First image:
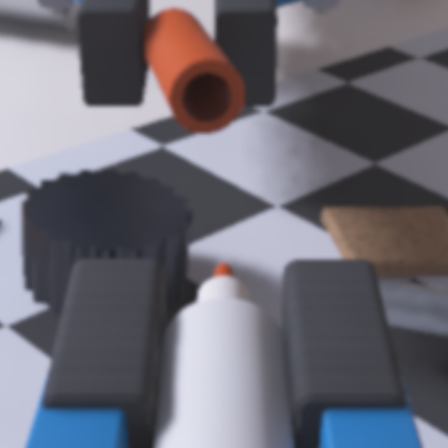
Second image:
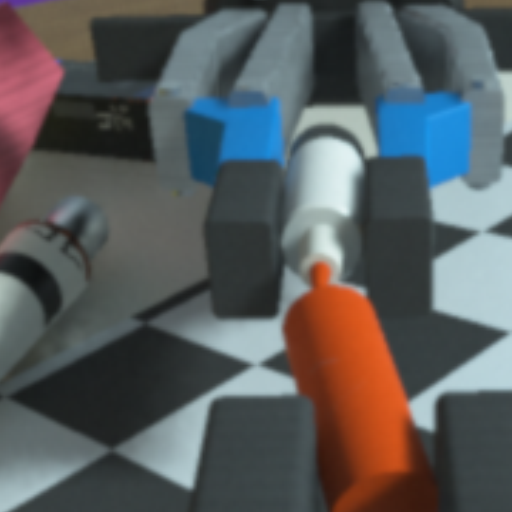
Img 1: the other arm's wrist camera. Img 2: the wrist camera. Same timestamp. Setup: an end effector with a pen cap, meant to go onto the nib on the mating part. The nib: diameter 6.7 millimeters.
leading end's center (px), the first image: (207,97)
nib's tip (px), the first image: (223,269)
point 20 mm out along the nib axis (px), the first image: (223,195)
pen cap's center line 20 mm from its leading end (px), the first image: (186,61)
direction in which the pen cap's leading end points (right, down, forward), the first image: [0.18, 0.48, -0.86]
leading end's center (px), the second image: (328,325)
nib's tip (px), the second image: (318,291)
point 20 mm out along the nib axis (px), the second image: (314,360)
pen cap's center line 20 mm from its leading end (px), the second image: (360,427)
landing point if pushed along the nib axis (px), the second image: (332,223)
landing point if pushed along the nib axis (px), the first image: (203,194)
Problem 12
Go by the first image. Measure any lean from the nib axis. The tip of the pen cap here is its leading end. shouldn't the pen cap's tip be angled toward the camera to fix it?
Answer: no
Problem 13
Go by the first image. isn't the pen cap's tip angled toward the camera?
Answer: yes
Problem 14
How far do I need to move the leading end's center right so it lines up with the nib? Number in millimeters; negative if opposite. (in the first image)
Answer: 2.6
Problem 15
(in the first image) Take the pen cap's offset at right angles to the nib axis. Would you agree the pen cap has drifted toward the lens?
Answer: Yes
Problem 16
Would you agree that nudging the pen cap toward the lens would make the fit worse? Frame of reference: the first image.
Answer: Yes
